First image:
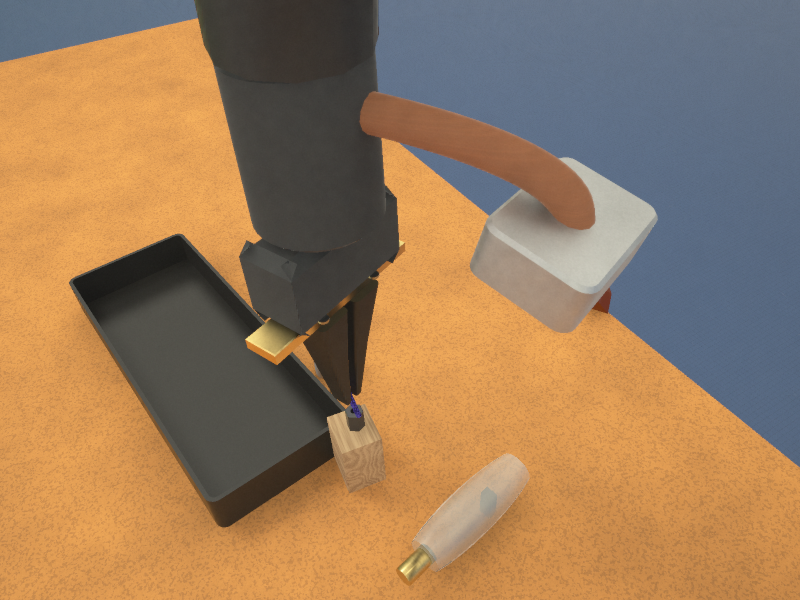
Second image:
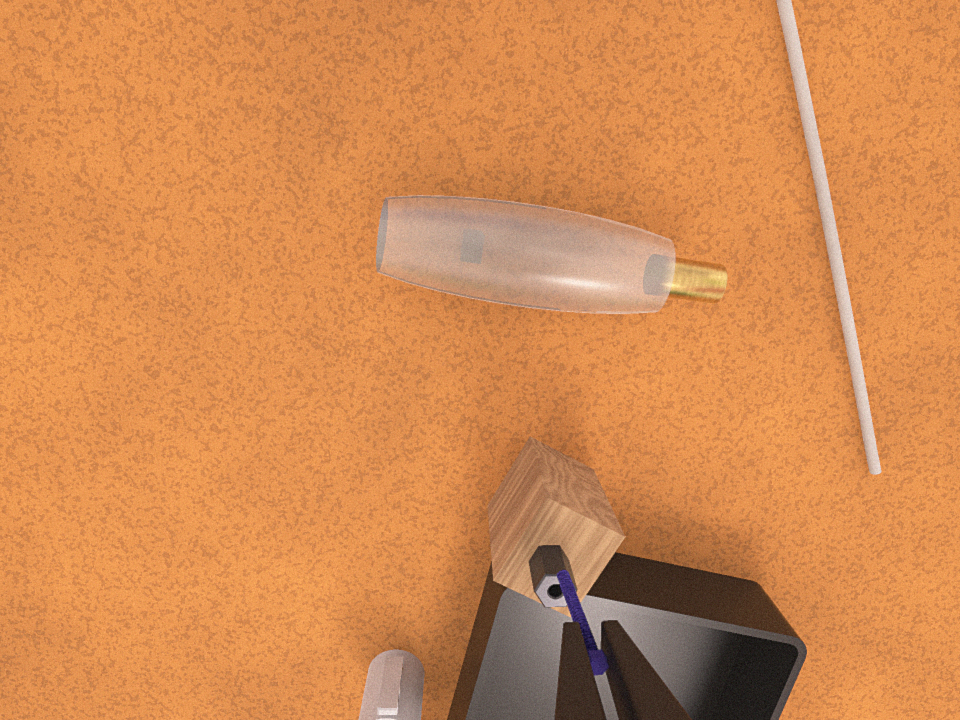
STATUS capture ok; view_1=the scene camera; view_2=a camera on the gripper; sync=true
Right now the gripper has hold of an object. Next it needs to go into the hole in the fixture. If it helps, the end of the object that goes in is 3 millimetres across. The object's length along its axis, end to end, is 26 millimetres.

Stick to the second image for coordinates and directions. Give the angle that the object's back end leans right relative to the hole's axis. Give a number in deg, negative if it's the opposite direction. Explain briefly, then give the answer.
Tip at (562, 574)
20 mm back along its center line: (588, 644)
If it were straight, that would be at (578, 633)
The difference has a component of 8.0 px right
At about 5.02 px/mm, that's 8.0 / 5.02 = 1.6 mm
Its back end leans asin(1.6 / 20) = 5° that way, so its tip points left
Answer: 5

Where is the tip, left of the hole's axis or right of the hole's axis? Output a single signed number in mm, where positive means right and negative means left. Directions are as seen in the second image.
2.5

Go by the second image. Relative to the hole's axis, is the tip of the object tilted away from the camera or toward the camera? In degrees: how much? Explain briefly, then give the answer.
If it were straight, the object would be seen about 35° from end-on
It's seen about 45° from end-on
Its back end leans 45 - 35 = 10° away from the camera, so its tip points toward the camera
Answer: 10 degrees toward

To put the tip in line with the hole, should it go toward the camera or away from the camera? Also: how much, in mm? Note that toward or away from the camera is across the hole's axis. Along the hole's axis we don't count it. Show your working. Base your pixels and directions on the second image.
The second image: tip at (562, 574), hole at (555, 591)
The first image: tip at (358, 415), hole at (353, 410)
Let g be the gap along the axis, d the offset away from the second image's camera, and s the offset to the right in the second image
s ≈ 2.5 mm
In the second image it looks -3.3 mm out along the axis: 0.58 g + 0.81 d - 0.01 s = -3.3
In the first image it looks 2.2 mm across the axis (right is positive): -0.83 d - 0.56 s = 2.2
Solving: g = 0.4 mm, d = -4.3 mm
Answer: 4.3 mm away
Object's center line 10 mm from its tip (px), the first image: (353, 404)
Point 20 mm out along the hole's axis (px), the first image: (350, 386)
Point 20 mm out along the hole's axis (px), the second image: (570, 652)
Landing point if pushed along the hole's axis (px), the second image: (562, 573)
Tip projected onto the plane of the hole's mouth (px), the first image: (358, 416)
